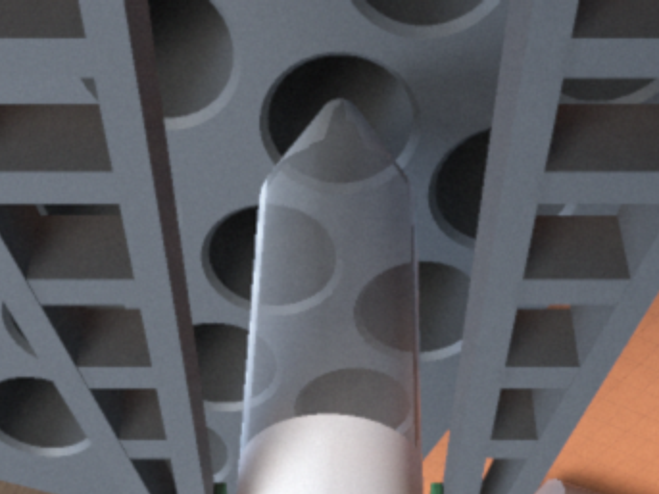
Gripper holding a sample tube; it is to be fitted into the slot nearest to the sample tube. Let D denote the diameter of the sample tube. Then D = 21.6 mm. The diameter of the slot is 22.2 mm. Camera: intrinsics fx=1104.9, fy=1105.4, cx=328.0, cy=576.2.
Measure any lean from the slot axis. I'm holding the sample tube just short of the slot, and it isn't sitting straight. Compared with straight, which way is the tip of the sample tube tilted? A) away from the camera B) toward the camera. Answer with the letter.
B
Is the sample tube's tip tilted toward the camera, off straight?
Yes.
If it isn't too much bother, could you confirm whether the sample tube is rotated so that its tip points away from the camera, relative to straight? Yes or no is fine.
No
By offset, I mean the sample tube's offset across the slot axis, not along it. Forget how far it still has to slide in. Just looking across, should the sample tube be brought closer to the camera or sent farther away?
farther away
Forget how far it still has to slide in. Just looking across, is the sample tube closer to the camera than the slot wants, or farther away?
closer
